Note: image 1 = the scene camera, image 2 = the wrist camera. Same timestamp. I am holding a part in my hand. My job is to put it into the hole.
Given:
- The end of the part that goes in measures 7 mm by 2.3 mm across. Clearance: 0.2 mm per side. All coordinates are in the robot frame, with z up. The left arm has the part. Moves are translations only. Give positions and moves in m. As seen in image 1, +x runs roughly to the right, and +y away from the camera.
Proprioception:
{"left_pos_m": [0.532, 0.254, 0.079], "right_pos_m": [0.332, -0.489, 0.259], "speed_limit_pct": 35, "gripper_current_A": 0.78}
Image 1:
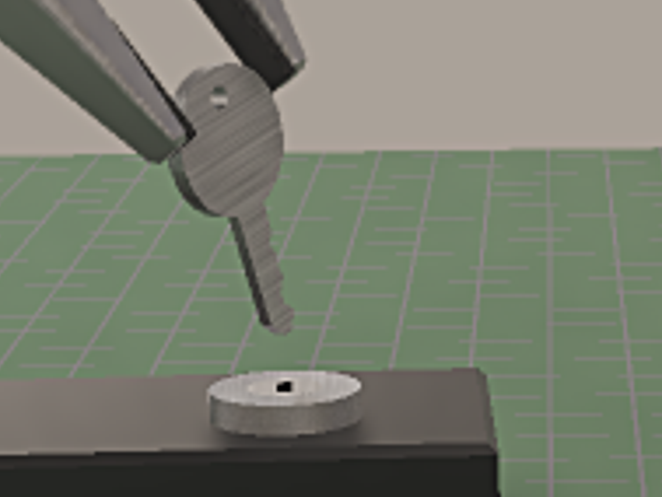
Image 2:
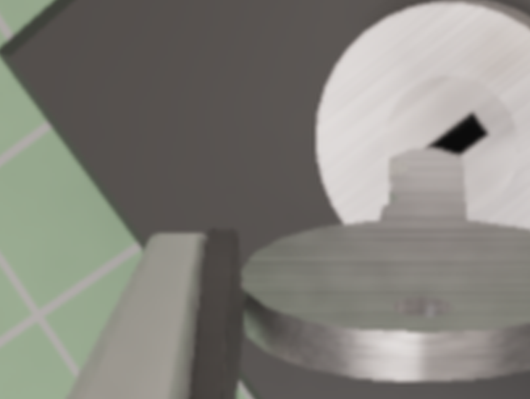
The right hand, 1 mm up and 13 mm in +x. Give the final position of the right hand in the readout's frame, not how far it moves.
[0.345, -0.489, 0.260]

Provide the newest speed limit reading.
35%
